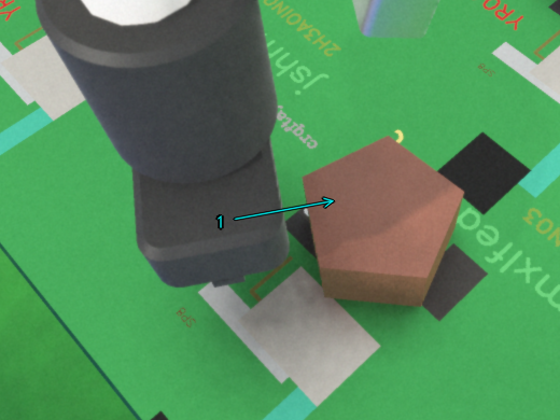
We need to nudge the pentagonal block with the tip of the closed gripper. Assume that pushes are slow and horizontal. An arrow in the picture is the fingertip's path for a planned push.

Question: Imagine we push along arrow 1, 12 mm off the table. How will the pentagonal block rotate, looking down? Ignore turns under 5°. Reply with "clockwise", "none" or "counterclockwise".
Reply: clockwise
